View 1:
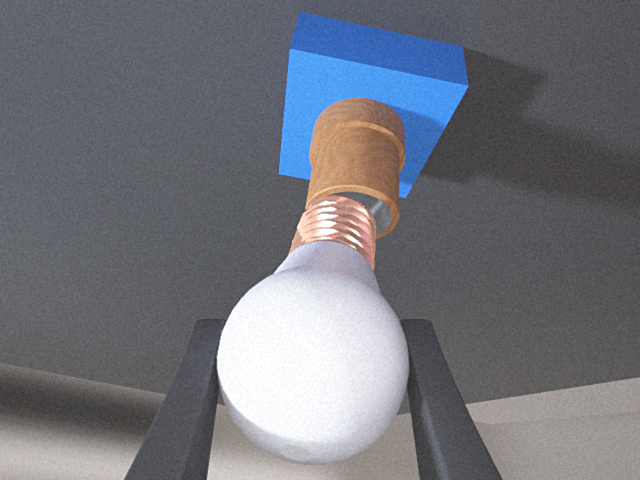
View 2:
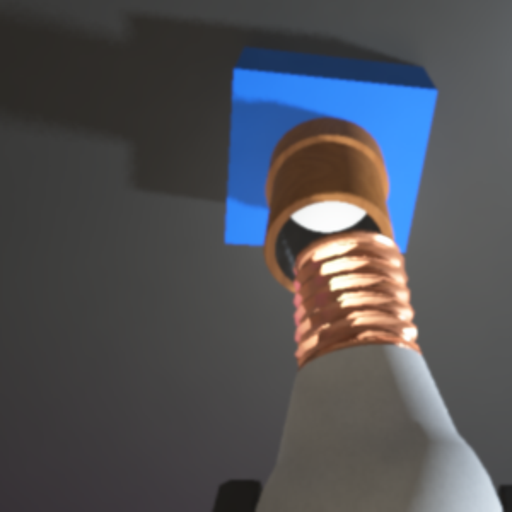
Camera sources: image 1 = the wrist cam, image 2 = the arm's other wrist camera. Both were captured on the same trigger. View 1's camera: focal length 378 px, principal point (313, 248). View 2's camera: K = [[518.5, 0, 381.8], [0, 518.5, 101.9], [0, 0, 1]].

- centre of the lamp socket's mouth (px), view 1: (351, 217)
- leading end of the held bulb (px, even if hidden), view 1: (337, 226)
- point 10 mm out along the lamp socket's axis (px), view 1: (349, 241)
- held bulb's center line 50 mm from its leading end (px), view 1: (315, 346)
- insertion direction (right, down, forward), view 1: [0.12, -0.85, 0.52]
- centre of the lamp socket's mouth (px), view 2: (329, 248)
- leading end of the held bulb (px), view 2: (348, 258)
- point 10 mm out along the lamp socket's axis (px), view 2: (330, 276)
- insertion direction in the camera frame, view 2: [-0.11, -0.37, 0.92]
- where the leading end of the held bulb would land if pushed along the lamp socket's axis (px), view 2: (347, 247)
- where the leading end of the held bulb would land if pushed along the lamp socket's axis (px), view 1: (338, 216)
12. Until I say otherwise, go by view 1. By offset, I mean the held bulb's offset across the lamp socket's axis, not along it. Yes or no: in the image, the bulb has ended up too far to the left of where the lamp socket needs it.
Yes
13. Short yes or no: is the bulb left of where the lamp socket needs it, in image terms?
Yes
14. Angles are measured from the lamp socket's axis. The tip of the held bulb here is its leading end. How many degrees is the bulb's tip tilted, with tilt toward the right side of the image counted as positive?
2°
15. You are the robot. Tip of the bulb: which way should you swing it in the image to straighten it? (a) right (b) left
b
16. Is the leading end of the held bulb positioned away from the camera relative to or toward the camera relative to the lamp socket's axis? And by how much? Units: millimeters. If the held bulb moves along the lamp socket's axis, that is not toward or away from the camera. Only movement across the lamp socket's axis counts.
away, 0.2 mm
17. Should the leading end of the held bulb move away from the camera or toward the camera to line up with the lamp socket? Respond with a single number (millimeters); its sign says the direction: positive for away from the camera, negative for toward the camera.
-0.2
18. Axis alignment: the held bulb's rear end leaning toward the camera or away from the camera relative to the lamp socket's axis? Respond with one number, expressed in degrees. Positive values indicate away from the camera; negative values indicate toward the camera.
-20
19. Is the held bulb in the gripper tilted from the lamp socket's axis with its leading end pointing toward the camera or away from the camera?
away
